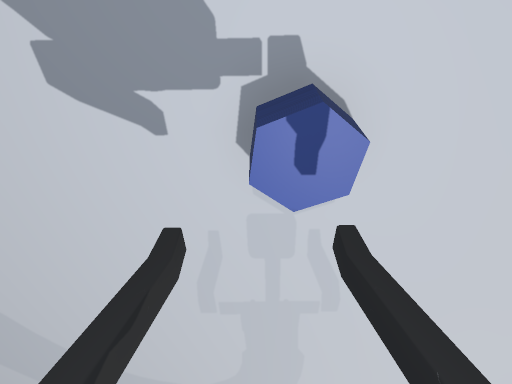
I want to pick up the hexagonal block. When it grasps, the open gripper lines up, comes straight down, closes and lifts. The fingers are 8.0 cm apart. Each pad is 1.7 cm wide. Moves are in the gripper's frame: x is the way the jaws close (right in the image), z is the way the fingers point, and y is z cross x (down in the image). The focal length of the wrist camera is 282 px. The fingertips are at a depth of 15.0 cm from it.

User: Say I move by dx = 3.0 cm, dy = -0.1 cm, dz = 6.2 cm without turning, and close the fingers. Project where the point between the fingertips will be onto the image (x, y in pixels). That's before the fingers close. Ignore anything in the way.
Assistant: (300, 174)

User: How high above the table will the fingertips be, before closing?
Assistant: 2.4 cm

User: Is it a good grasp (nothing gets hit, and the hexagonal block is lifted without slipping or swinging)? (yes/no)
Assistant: yes

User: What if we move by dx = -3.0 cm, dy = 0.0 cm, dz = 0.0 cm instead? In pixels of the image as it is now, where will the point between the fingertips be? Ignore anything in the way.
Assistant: (202, 239)

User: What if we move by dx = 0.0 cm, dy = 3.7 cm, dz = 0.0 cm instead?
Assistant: (259, 281)

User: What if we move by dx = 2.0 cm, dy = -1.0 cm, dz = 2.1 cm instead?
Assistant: (293, 199)

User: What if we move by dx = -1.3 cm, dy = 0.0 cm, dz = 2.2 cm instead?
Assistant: (236, 211)
